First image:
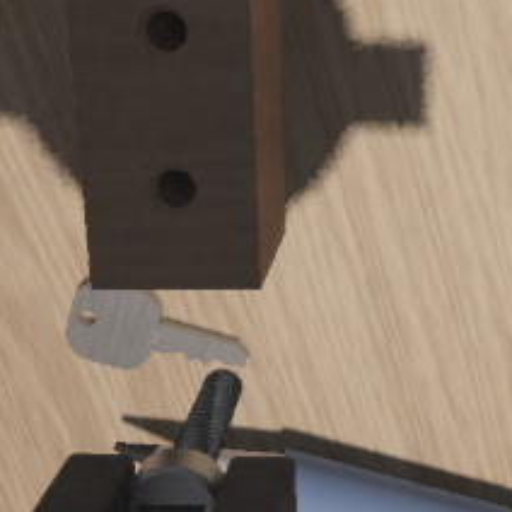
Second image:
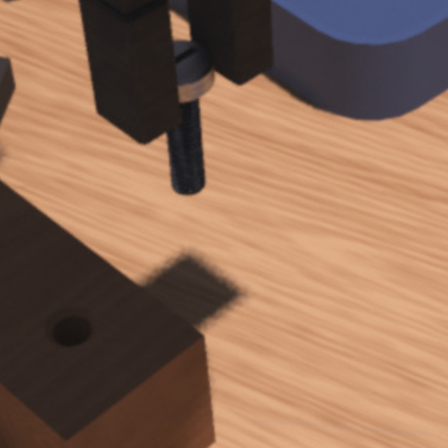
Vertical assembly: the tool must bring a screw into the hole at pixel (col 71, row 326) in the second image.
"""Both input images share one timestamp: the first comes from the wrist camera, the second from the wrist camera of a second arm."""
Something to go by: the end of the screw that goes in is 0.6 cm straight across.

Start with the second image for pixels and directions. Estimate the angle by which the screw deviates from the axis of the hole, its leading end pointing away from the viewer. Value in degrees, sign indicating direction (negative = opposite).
+1

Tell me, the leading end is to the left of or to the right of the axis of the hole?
Right

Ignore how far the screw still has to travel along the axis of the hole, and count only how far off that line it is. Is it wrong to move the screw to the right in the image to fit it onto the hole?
Yes

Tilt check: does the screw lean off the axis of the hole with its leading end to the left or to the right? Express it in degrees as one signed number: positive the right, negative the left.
0

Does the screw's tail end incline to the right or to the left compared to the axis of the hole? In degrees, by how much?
0°

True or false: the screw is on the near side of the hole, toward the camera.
True

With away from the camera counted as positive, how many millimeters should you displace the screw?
6.1 mm
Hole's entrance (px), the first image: (174, 190)
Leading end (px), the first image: (223, 385)
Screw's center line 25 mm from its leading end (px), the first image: (177, 497)
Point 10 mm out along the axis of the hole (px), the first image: (158, 207)
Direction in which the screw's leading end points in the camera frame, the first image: [-0.01, -0.24, 0.97]
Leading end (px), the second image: (188, 184)
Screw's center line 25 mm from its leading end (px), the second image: (178, 71)
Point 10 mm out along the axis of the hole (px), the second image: (64, 291)
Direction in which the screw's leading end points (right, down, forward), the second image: [-0.03, 0.73, 0.68]
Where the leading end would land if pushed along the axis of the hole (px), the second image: (203, 328)
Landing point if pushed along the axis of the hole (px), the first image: (266, 283)

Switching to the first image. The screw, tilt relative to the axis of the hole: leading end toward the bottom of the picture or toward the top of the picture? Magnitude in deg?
Up, 1°
